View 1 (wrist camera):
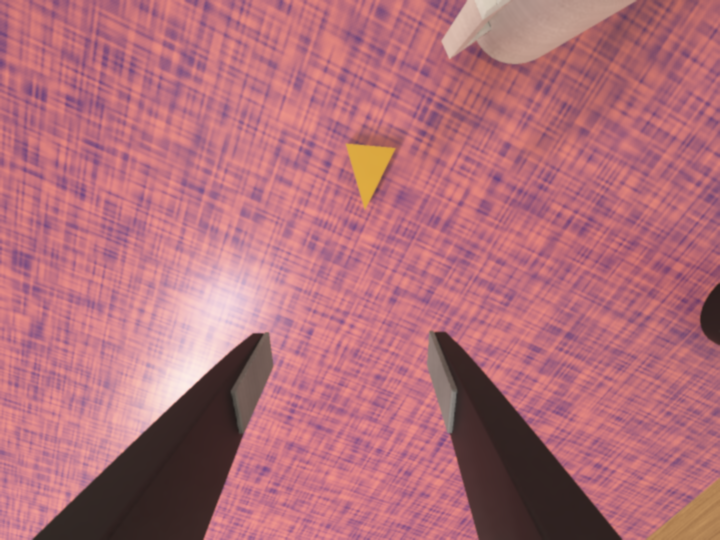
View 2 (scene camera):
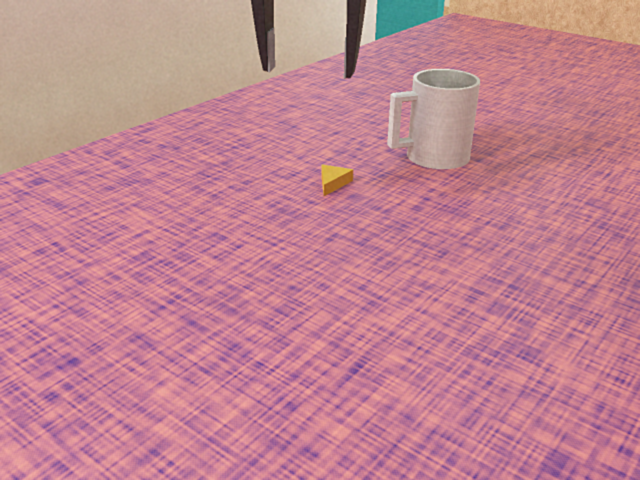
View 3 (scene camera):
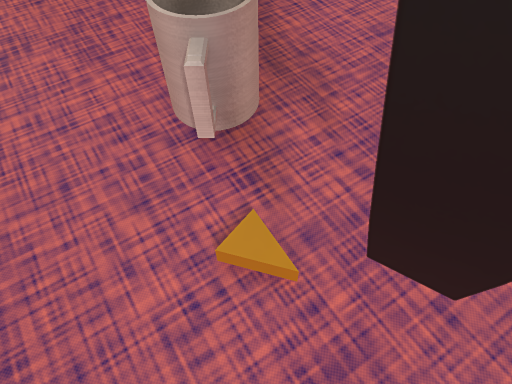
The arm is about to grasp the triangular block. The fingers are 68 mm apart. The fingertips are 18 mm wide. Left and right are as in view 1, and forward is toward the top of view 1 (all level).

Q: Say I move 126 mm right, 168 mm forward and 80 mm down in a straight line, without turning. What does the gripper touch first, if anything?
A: The mug
